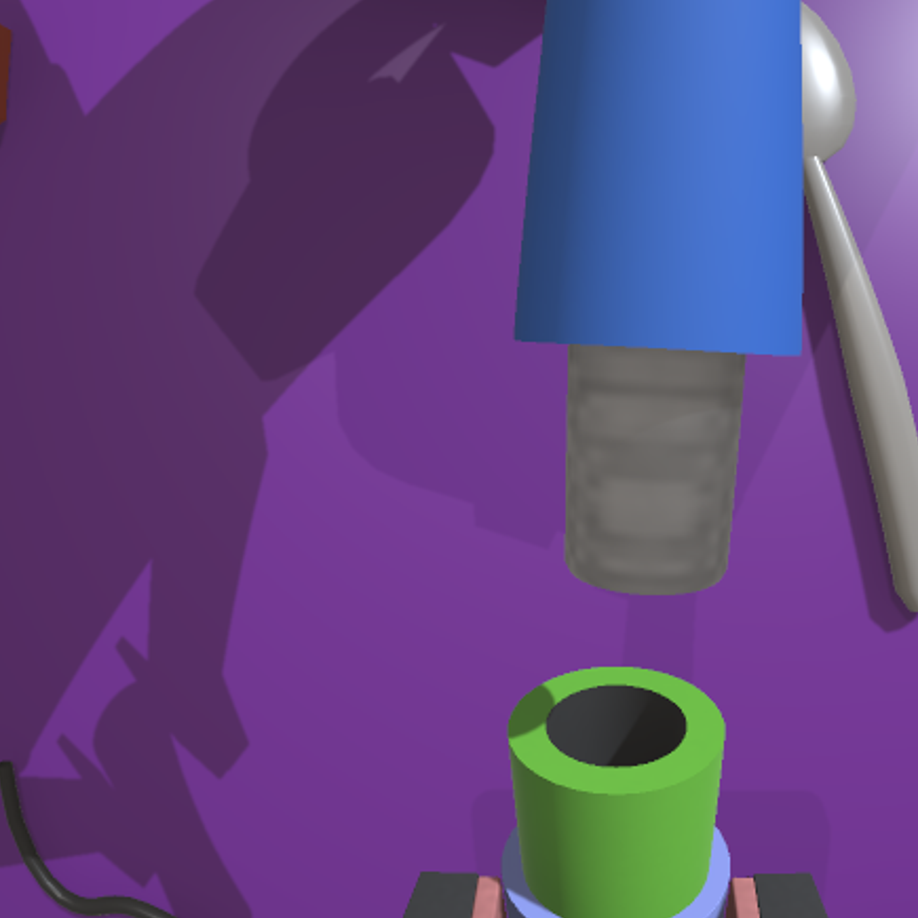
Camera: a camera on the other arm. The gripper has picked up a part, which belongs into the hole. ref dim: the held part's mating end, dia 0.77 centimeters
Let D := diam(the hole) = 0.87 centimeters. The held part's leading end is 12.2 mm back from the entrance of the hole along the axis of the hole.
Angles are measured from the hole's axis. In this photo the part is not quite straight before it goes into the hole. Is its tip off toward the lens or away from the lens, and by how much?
Toward the lens, 4.4°
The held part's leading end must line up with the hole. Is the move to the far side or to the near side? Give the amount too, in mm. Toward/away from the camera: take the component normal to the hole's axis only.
Far side, 4.2 mm
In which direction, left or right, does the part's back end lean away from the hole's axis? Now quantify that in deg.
Right, 1.6°
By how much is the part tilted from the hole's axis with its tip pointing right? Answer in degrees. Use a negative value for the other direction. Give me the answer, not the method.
-1.6
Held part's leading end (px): (645, 567)
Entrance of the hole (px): (616, 723)
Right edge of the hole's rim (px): (687, 724)
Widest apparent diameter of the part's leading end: 162 px
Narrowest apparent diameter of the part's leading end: 53 px
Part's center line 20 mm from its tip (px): (667, 140)
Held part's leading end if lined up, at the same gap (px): (617, 534)
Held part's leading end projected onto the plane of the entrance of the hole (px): (640, 767)
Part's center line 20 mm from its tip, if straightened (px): (654, 133)
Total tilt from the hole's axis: 4.7°
